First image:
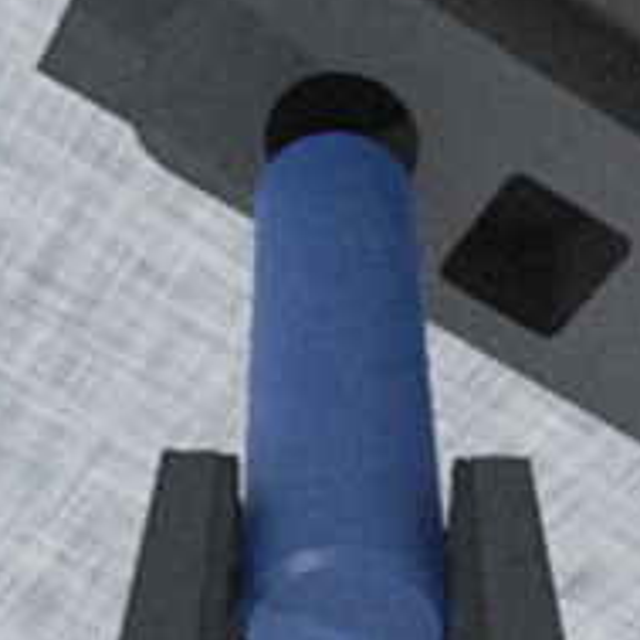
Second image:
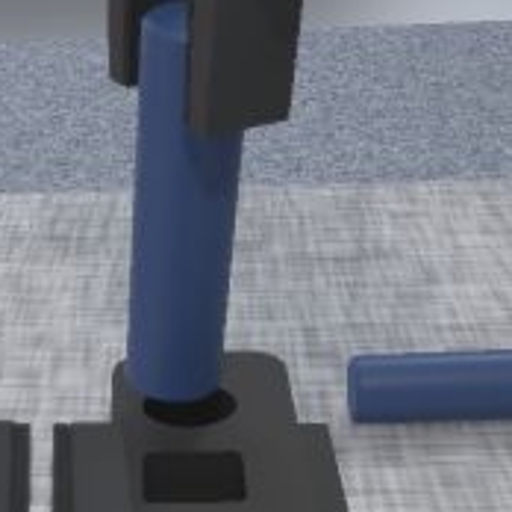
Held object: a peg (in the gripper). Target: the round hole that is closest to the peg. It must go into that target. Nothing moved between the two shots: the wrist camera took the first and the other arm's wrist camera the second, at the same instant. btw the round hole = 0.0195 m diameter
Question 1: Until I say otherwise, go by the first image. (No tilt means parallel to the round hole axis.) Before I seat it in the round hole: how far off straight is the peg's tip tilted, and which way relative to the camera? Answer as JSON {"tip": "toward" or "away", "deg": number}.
{"tip": "away", "deg": 2}

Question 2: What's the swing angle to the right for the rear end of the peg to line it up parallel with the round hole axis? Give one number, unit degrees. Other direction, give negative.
-7

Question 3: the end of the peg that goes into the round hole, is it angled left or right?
left

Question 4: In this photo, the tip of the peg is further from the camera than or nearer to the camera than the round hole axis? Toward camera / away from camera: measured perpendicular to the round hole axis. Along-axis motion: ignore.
Further

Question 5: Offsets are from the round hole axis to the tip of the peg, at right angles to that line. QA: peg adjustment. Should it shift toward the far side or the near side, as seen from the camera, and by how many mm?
Near side, 3.8 mm
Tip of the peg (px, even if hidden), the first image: (334, 200)
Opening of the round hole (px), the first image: (341, 144)
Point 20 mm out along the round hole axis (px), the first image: (321, 230)
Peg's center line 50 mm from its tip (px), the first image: (340, 463)
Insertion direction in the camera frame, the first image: [0.12, -0.66, 0.74]
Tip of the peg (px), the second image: (172, 379)
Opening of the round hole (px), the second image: (189, 404)
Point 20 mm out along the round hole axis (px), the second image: (188, 315)
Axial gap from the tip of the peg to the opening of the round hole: 0.68 cm
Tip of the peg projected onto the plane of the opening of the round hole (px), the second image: (173, 409)
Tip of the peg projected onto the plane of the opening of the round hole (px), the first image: (341, 171)

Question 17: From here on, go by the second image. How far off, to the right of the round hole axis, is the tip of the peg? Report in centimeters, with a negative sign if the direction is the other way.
-0.33

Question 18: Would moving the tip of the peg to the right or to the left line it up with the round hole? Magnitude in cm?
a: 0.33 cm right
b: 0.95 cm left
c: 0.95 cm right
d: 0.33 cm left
a

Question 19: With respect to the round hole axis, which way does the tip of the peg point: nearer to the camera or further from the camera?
Further

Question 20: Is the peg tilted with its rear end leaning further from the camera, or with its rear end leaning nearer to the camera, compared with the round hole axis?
Nearer
